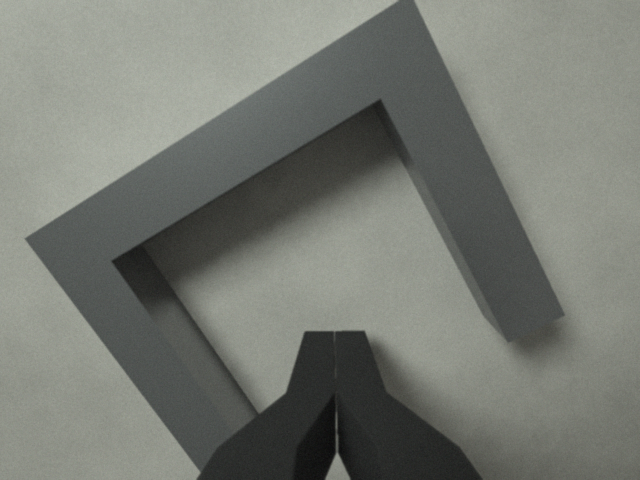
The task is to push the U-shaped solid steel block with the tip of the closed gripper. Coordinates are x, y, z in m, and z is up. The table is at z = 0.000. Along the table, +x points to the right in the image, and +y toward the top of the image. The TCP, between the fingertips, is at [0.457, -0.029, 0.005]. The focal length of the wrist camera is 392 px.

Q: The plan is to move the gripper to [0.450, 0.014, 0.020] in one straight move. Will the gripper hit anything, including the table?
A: No.

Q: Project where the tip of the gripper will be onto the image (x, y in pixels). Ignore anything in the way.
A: [307, 209]

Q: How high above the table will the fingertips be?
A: 0.020 m
